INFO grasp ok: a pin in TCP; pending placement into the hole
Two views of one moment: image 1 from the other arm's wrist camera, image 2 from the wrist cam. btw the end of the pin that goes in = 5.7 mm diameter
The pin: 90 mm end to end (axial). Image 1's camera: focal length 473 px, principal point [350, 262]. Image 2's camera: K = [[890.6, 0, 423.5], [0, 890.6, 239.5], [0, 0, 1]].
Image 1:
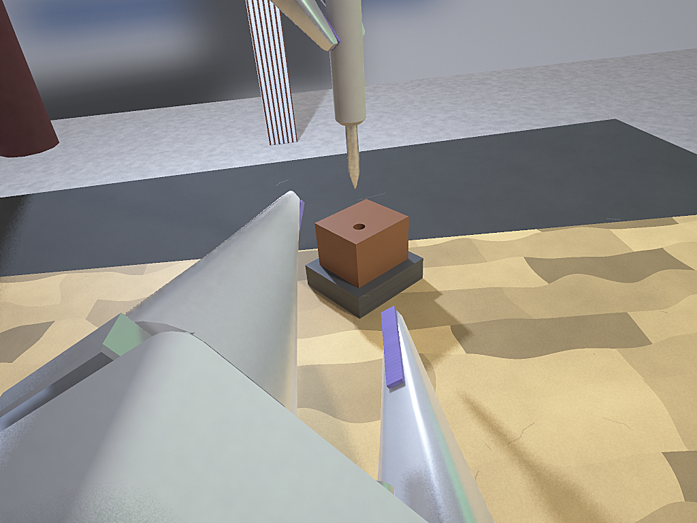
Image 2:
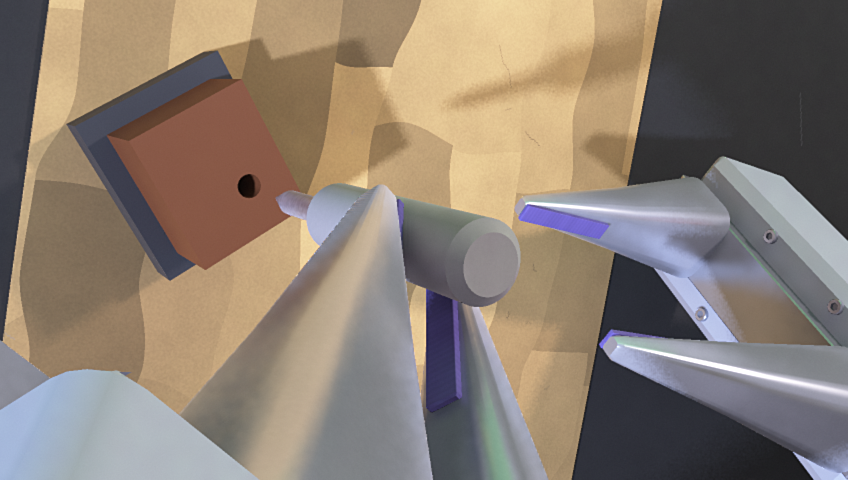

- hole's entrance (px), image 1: [359, 226]
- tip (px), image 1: [355, 188]
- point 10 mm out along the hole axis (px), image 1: [358, 209]
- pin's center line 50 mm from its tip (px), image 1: [348, 82]
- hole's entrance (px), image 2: [249, 186]
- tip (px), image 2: [277, 198]
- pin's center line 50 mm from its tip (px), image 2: [372, 227]
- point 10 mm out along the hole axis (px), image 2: [262, 190]
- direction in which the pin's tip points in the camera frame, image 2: [-0.51, -0.15, 0.85]
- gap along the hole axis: 21.4 mm
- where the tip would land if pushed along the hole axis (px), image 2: [247, 188]
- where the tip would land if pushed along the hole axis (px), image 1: [357, 226]
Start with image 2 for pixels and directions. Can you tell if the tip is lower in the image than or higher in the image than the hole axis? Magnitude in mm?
lower, 0.8 mm
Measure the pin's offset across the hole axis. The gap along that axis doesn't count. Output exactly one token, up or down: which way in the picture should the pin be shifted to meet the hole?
up
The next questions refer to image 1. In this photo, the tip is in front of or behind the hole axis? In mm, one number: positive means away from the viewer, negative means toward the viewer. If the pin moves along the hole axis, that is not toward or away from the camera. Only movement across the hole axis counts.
0.4
